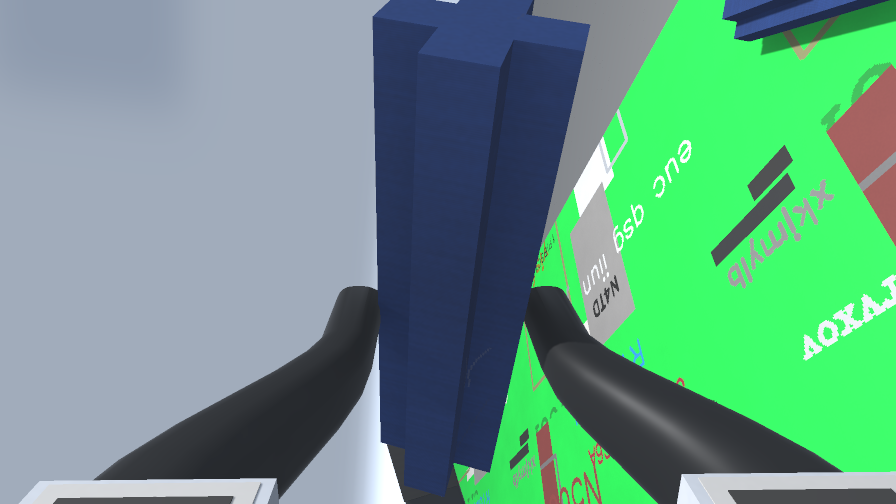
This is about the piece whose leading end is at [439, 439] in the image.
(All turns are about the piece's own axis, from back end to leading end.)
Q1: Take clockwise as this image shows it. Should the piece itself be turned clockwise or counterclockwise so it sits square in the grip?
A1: counterclockwise
